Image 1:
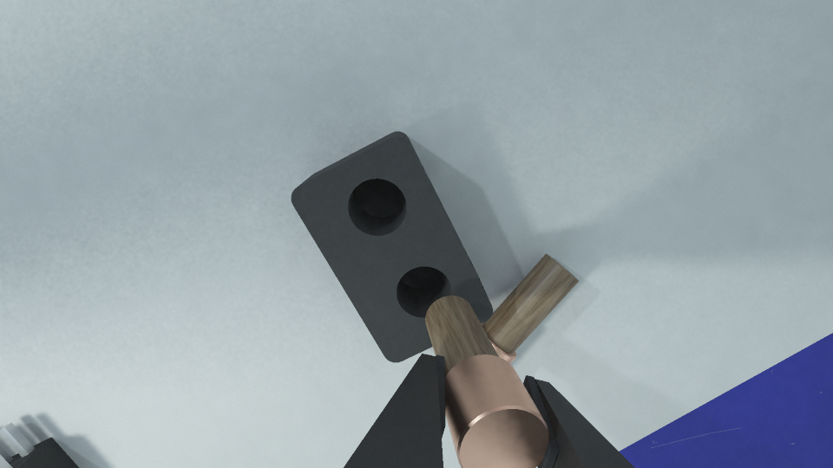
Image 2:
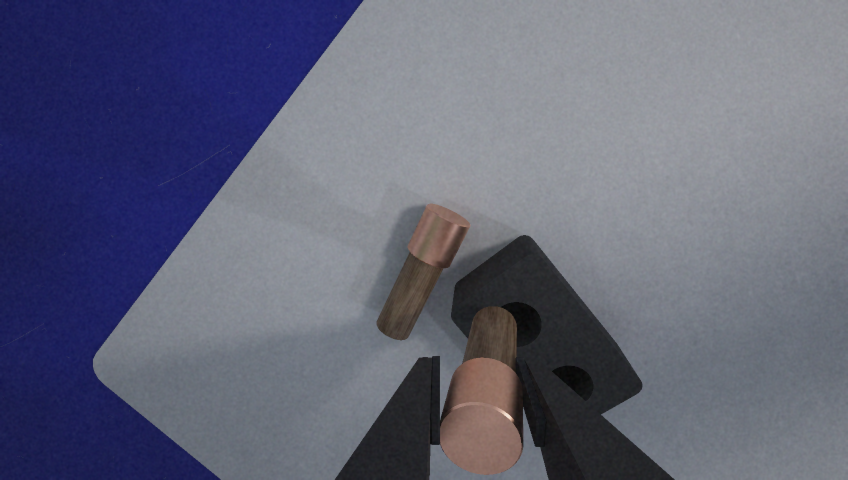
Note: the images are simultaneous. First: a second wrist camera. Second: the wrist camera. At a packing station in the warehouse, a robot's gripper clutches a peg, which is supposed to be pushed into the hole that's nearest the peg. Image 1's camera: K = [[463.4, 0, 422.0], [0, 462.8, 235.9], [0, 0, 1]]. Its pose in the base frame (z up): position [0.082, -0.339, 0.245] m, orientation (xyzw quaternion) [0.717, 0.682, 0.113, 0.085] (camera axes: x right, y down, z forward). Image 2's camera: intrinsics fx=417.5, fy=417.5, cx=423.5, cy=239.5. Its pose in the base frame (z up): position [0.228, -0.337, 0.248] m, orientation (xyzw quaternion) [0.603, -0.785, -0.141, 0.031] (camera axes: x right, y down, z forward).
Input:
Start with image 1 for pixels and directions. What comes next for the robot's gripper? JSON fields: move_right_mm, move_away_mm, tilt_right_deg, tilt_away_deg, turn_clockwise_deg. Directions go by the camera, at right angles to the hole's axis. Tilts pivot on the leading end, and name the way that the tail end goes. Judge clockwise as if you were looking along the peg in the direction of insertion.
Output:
{"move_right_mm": -7.3, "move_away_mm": -6.9, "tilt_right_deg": -5, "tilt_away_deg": -2, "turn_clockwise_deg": 0}
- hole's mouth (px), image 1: (424, 292)
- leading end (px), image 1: (449, 318)
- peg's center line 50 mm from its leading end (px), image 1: (489, 412)
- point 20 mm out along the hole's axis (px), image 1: (427, 317)
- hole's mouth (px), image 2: (516, 324)
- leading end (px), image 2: (494, 326)
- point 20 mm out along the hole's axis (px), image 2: (521, 350)
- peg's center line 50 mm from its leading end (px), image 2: (483, 410)
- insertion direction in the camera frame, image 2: [0.12, -0.26, 0.96]
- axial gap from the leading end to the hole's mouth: 9.8 mm
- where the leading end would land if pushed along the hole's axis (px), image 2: (493, 315)
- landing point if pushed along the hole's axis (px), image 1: (446, 306)
